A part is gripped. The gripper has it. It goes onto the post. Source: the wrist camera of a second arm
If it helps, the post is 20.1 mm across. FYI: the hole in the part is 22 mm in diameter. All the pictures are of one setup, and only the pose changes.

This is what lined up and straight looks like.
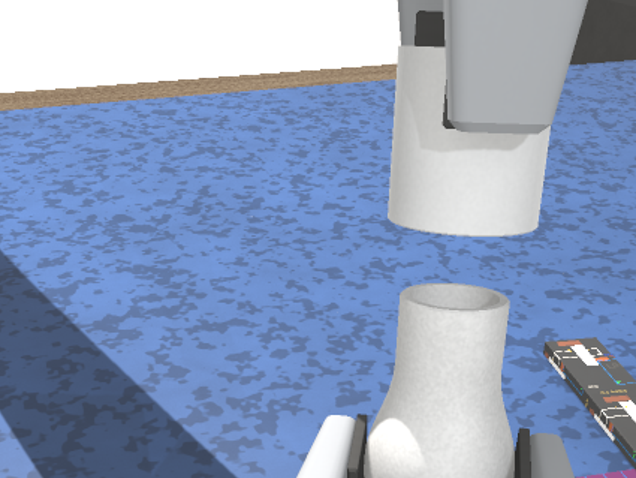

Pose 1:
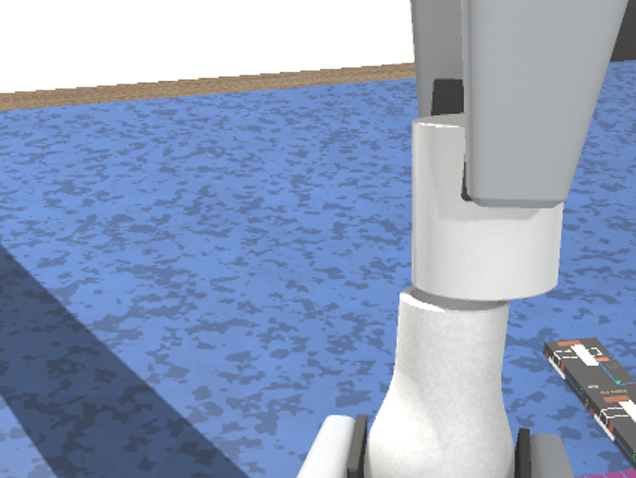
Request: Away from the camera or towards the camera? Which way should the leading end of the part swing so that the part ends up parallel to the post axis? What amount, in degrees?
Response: 1° towards
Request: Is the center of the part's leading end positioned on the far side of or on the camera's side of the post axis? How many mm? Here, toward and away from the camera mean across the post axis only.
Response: 2.2 mm to the far side
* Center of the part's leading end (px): x=483, y=281
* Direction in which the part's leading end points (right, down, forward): [0.03, 0.91, 0.42]

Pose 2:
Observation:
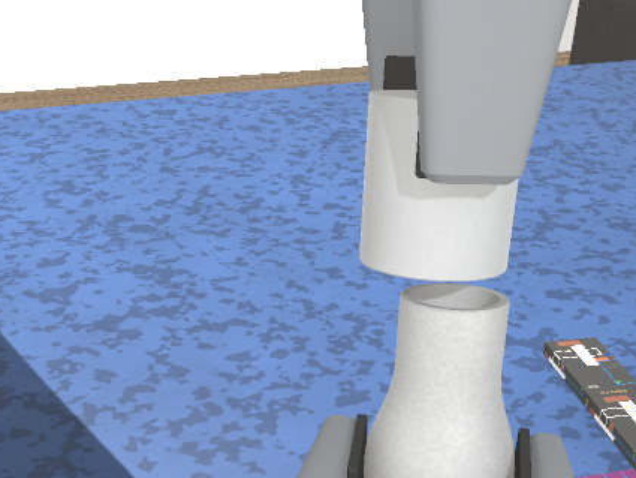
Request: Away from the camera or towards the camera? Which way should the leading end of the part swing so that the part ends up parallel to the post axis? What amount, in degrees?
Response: 0°
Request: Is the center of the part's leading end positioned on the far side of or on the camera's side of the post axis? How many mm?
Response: 1.3 mm to the camera's side
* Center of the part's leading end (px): x=432, y=263
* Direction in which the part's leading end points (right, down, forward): [-0.05, 0.91, 0.42]

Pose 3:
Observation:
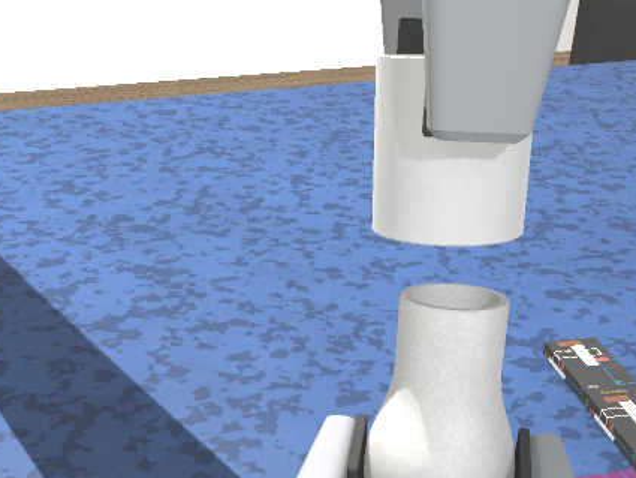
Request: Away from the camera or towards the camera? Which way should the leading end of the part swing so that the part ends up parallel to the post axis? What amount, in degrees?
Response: 1° towards
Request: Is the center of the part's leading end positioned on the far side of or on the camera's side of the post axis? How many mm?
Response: 1.9 mm to the camera's side
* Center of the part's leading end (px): x=446, y=230
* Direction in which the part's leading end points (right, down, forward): [-0.01, 0.91, 0.42]

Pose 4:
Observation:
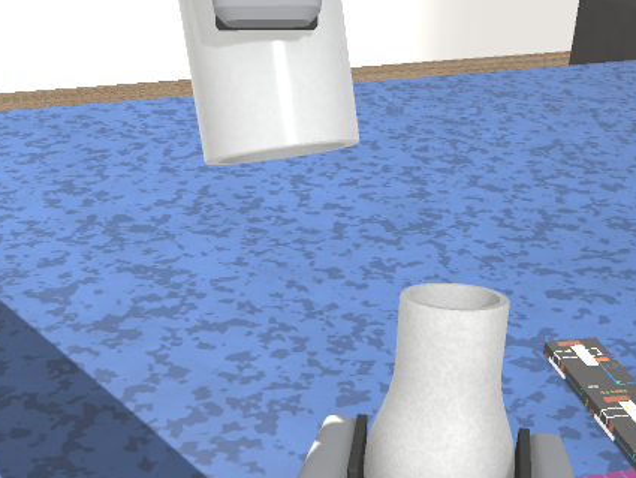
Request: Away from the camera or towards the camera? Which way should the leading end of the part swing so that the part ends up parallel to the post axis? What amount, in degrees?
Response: 9° away
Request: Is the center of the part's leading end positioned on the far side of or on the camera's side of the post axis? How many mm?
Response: 4.0 mm to the camera's side
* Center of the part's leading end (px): x=282, y=153
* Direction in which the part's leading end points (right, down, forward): [0.14, 0.96, 0.25]

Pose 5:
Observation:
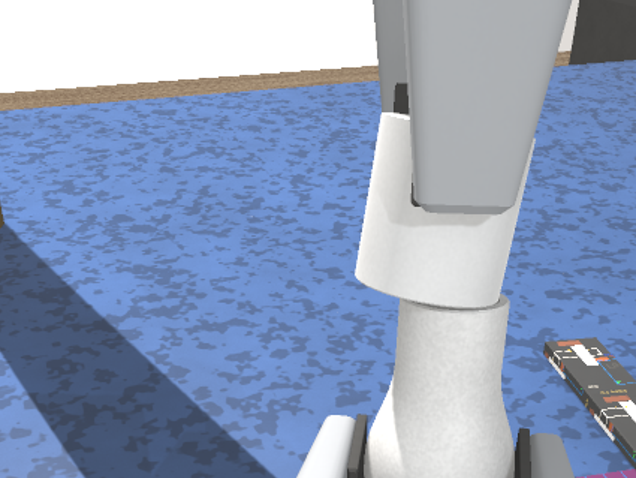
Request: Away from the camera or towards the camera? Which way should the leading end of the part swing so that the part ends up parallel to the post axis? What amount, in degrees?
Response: 2° away
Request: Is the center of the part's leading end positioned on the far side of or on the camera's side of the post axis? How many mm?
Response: 1.6 mm to the camera's side
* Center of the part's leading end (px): x=426, y=287
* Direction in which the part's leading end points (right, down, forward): [-0.15, 0.91, 0.39]

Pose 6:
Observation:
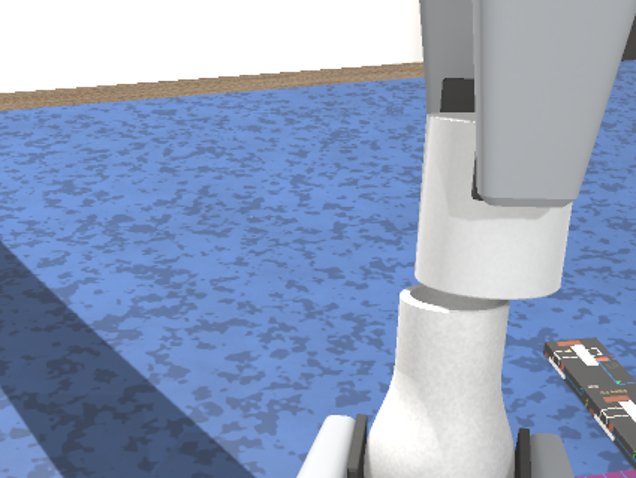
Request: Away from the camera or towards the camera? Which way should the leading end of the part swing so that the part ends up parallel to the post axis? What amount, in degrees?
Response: 0°
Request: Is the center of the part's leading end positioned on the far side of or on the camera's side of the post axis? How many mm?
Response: 2.0 mm to the far side
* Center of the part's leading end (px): x=486, y=281
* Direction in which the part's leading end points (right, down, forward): [-0.04, 0.91, 0.41]

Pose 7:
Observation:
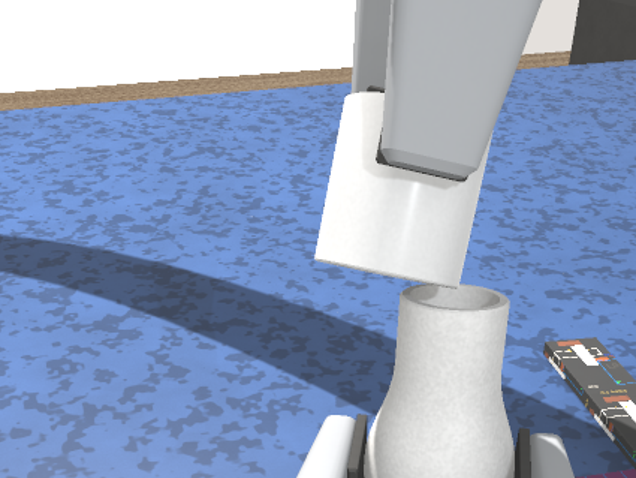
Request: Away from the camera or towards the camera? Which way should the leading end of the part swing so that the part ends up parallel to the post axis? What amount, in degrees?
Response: 15° away
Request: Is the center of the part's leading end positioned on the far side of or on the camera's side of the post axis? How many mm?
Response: 2.8 mm to the camera's side
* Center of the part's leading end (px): x=386, y=274
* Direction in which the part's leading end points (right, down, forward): [-0.19, 0.97, 0.18]
